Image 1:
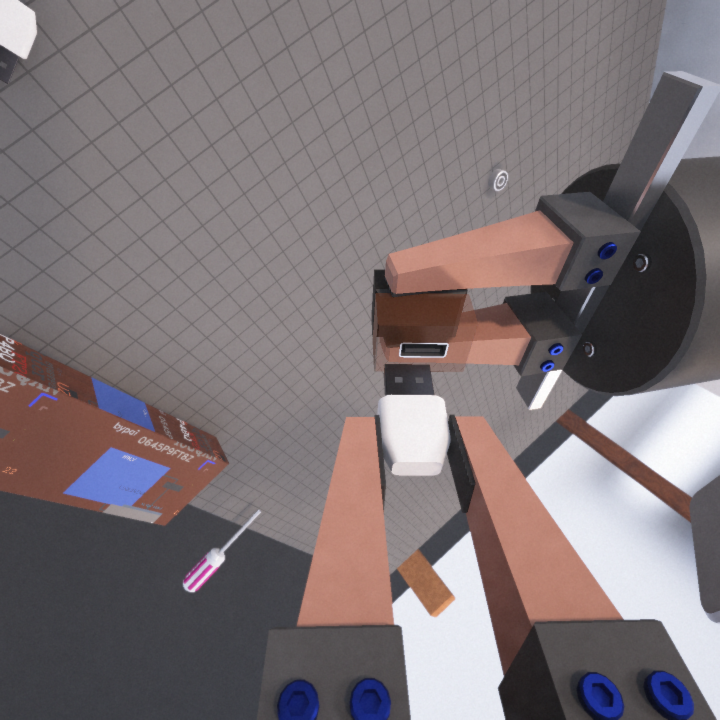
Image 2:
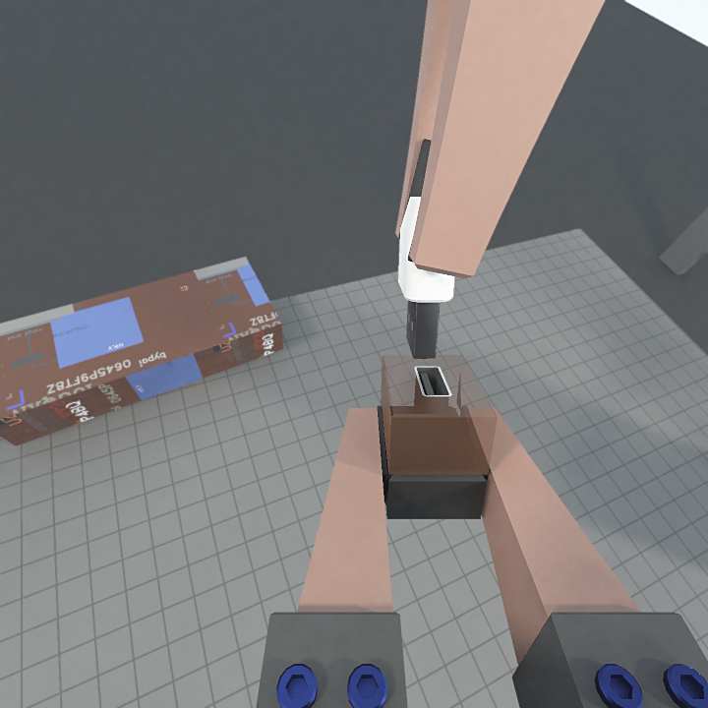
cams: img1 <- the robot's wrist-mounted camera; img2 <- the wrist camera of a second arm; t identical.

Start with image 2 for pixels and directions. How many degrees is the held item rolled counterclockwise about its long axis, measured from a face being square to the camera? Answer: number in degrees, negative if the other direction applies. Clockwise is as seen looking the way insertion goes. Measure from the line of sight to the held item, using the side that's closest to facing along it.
10
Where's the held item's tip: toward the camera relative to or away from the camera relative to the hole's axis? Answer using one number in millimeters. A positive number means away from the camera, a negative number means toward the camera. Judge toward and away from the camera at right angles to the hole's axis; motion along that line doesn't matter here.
4.5
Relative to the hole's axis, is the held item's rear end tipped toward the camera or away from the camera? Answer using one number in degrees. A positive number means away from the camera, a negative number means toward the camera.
1
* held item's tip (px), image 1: (406, 369)
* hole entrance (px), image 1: (423, 350)
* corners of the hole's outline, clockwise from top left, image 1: (402, 343), (447, 344), (444, 356), (400, 355)
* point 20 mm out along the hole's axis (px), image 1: (433, 409)
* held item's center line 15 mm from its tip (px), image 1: (411, 415)
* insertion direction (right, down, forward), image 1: [-0.01, -0.73, 0.68]
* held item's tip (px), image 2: (420, 347)
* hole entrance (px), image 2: (431, 380)
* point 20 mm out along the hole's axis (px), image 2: (440, 284)
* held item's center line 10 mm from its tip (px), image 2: (422, 301)
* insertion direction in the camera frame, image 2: [0.00, 0.91, 0.41]
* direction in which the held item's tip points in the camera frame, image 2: [0.01, 0.92, 0.40]
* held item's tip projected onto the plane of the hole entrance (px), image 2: (418, 369)
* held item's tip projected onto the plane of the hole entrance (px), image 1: (404, 355)
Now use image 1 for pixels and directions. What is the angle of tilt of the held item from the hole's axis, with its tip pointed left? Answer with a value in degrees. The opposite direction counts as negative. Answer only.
-1
